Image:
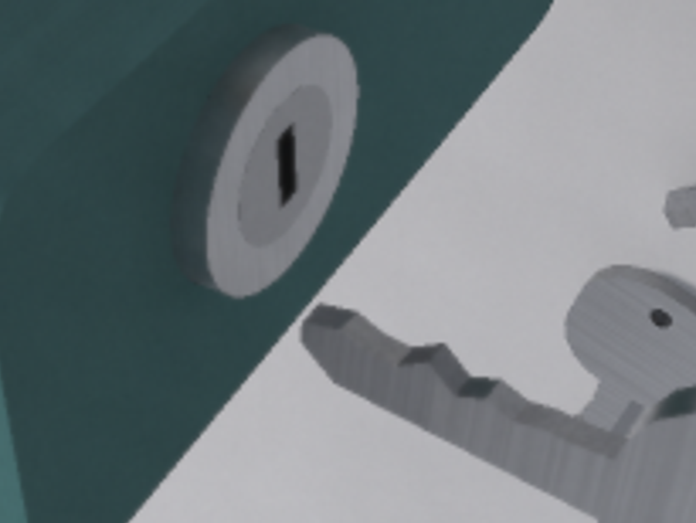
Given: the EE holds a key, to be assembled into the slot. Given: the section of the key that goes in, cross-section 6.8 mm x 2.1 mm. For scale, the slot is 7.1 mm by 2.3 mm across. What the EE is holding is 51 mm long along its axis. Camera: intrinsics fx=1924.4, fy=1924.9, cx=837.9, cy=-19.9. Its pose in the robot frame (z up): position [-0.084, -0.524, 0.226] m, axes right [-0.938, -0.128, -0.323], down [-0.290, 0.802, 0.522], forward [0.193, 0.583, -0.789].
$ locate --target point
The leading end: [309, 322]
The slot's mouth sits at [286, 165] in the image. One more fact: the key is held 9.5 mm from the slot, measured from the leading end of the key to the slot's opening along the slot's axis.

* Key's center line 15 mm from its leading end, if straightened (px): [504, 393]
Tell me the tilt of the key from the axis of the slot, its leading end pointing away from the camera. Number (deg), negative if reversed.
-2
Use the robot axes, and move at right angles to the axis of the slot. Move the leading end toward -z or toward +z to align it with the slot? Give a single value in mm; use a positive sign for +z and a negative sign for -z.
-12.3
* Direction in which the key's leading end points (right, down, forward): [-0.90, -0.40, 0.18]
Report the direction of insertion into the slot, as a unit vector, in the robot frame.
[1.00, 0.00, 0.00]
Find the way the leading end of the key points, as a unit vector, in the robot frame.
[0.99, -0.10, -0.06]
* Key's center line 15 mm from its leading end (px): [495, 417]
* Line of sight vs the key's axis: 70°
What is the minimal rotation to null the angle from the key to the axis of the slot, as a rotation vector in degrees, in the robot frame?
[0, -4, 6]
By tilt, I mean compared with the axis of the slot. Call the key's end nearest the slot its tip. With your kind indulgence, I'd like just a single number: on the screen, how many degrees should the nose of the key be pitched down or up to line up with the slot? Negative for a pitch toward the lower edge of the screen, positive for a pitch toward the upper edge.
-7°
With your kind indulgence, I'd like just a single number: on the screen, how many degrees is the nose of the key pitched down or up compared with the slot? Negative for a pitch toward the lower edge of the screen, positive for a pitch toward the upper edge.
+7°
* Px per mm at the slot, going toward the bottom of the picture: 13.5
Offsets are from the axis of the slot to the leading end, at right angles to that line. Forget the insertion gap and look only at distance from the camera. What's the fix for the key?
Move it away from the camera.
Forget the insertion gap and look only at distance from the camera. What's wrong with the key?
Too close to the camera.
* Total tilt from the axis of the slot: 7°
